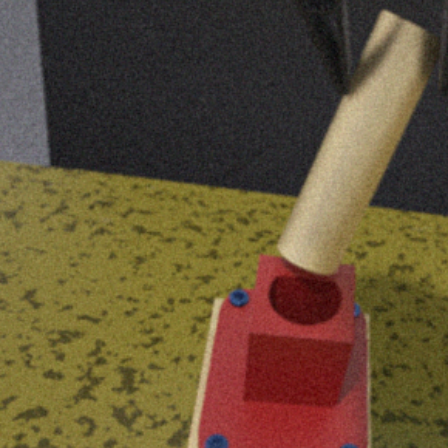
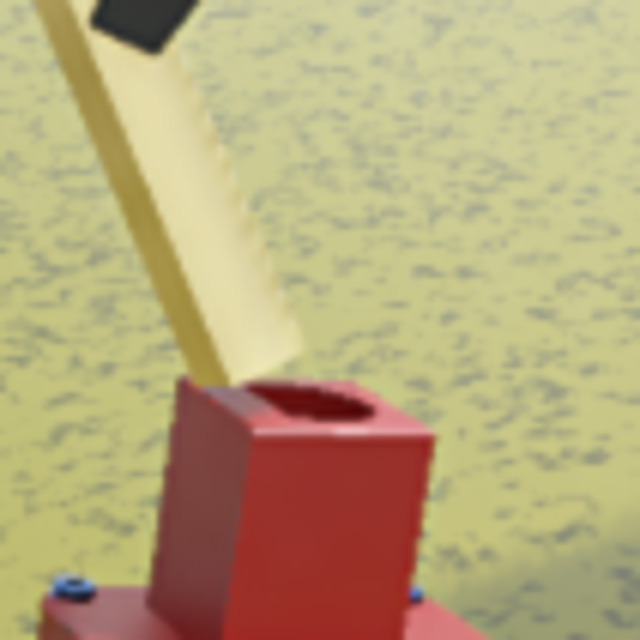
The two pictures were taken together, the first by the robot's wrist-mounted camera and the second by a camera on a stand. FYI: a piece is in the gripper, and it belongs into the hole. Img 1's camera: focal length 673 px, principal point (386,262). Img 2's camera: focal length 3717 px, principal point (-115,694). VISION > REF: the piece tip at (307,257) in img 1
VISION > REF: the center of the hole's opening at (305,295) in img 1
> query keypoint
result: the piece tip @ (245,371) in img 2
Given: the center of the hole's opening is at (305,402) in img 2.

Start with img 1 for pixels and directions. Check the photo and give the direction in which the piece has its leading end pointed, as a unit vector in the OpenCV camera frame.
[-0.43, 0.86, 0.28]
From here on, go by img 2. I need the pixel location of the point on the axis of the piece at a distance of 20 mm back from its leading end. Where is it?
(185,228)
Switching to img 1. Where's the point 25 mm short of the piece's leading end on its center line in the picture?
(346,172)
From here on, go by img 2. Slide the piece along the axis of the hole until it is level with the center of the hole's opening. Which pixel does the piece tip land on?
(240,402)
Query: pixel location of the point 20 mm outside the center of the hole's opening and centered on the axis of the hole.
(328,252)
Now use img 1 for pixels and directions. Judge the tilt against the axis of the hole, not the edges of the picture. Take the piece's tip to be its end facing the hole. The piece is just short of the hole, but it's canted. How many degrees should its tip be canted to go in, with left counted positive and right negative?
-14°
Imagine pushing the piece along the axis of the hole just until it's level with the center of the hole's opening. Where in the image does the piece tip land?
(305,268)
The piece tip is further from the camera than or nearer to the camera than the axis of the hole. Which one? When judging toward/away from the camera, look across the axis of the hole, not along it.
further
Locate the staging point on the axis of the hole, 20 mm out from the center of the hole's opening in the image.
(315,242)
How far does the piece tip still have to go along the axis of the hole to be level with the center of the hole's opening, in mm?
4 mm
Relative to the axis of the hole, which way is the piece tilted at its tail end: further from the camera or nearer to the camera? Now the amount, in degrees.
further, 28 degrees
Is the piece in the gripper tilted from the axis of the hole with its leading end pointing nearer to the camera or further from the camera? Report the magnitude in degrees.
nearer, 28 degrees
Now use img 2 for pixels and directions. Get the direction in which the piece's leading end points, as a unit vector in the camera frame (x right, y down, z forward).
[0.40, 0.90, 0.17]
